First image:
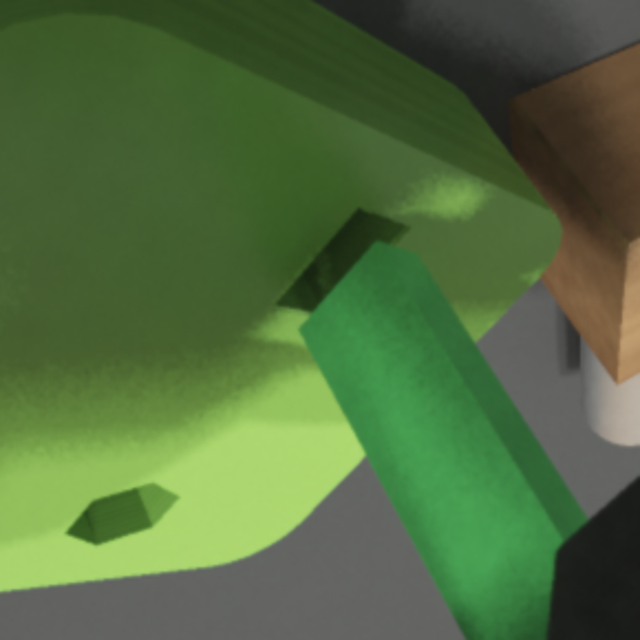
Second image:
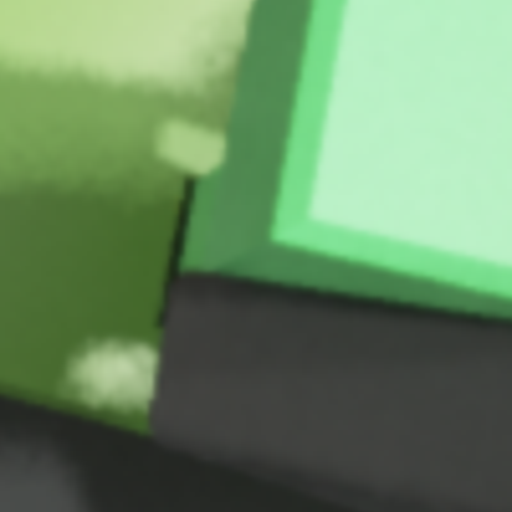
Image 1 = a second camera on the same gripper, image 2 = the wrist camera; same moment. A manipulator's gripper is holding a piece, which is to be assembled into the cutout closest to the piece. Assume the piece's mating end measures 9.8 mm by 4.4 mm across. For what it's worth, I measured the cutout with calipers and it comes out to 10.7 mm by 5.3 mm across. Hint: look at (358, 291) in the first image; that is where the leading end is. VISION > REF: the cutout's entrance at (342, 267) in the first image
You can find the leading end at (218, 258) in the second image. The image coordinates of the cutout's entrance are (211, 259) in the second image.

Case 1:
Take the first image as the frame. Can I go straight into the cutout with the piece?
Yes. It's lined up and straight, so push it straight in.
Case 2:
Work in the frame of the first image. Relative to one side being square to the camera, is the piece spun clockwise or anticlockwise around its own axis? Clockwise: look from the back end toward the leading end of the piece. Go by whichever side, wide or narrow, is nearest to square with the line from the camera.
Anticlockwise
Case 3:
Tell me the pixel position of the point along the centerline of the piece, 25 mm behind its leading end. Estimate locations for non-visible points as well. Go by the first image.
(518, 562)
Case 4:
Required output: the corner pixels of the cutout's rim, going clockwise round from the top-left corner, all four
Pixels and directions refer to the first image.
(358, 211), (407, 227), (327, 317), (274, 307)
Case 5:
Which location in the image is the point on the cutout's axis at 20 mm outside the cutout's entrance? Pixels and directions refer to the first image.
(462, 470)
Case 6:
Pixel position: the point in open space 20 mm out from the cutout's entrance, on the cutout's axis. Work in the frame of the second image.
(268, 230)
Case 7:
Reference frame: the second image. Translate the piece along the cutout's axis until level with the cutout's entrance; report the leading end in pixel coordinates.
(211, 261)
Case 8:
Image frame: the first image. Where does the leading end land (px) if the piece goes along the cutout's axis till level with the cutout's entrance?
(343, 266)
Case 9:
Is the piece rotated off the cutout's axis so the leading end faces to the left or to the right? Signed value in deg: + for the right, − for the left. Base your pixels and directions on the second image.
0
